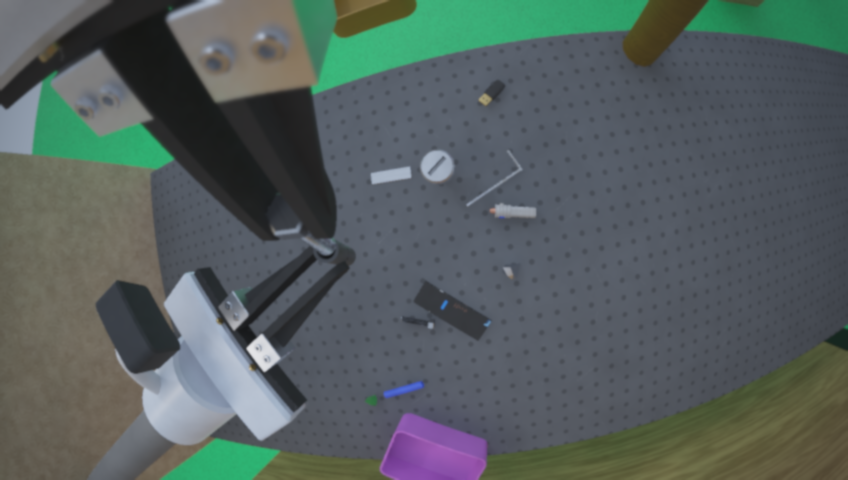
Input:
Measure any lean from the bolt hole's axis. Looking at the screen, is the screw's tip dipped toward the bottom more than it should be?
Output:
Yes
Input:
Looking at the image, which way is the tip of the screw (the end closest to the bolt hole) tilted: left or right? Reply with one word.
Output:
right
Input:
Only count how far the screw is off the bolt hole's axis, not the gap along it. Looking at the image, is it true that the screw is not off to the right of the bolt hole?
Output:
No
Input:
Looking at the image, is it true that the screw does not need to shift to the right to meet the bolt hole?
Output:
Yes
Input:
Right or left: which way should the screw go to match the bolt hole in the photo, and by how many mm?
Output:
Left, 5.0 mm
